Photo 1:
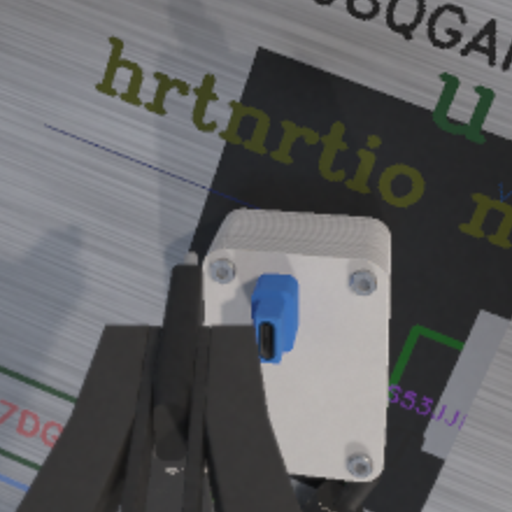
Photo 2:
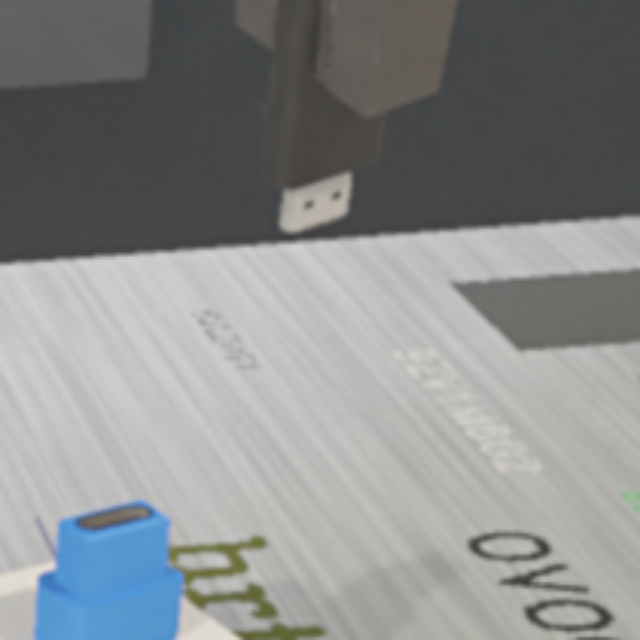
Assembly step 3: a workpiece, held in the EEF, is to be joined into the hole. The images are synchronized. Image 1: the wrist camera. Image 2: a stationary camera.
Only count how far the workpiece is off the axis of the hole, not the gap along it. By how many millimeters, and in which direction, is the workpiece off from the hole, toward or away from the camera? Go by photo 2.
26.1 mm away from the camera
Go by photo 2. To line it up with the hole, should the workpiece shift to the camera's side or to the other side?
the camera's side
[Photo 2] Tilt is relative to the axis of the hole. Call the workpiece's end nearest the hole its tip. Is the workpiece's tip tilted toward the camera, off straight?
No.
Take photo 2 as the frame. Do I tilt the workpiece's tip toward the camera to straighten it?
Yes.
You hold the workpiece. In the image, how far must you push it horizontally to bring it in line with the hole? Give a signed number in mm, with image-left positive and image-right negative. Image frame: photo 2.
+19.0 mm
